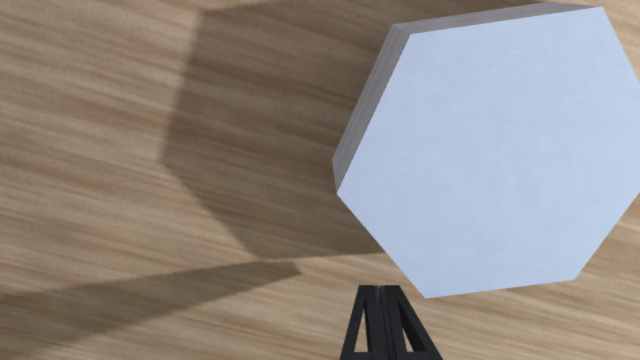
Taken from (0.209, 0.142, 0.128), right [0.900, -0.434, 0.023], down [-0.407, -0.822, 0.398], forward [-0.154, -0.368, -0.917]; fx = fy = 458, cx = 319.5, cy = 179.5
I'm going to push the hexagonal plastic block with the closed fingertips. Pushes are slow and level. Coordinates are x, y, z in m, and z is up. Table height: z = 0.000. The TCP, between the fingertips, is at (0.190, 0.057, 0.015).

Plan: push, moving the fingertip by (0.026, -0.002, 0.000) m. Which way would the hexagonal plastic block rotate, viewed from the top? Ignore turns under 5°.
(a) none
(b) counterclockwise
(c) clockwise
b
